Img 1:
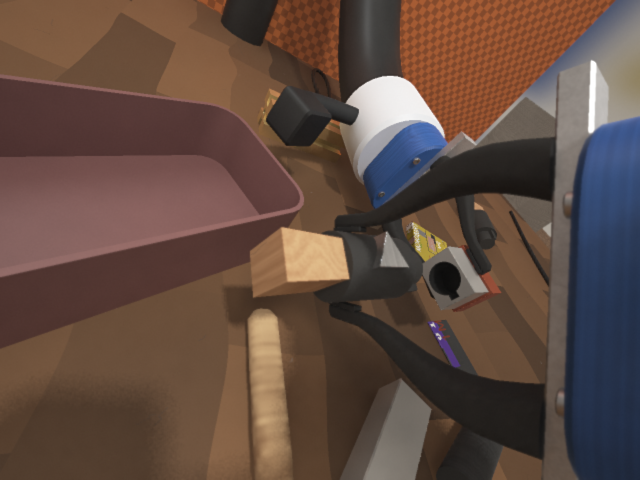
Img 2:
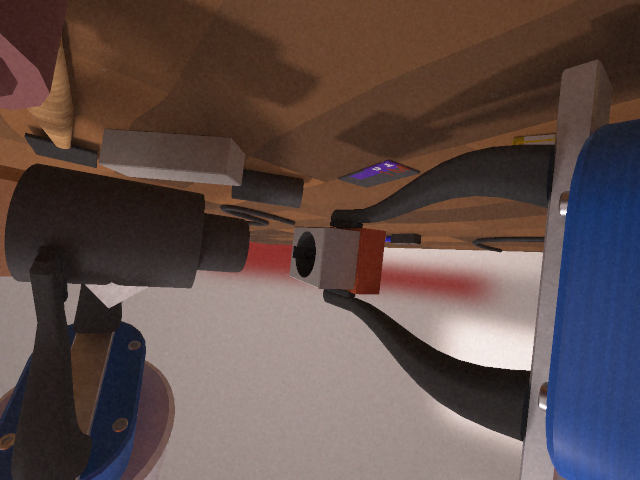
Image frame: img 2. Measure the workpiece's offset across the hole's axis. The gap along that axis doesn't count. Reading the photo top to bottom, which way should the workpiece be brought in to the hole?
Toward the bottom
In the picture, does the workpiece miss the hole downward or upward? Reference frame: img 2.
It misses upward in the picture.
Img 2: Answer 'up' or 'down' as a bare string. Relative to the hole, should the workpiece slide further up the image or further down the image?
down
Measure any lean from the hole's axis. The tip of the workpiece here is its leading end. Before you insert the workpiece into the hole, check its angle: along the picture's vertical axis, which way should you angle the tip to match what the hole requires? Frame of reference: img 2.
Up
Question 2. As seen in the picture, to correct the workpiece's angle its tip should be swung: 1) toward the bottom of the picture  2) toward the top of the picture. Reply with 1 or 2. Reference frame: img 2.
2
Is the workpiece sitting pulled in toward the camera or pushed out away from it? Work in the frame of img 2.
Pulled in toward the camera, 6.4 mm.
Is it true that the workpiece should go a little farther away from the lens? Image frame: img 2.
Yes
